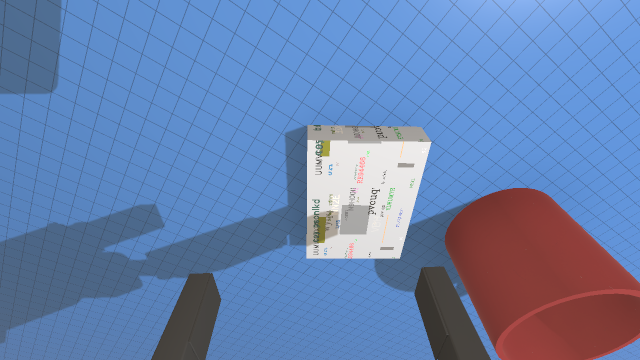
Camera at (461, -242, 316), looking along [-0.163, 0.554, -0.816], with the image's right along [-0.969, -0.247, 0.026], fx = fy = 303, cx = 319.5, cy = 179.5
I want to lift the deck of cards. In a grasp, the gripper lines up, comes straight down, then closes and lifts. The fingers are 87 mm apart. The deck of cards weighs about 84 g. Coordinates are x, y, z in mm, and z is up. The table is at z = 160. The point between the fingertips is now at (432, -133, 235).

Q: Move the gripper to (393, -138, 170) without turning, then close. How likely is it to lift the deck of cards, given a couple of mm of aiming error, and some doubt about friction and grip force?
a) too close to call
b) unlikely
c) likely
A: a
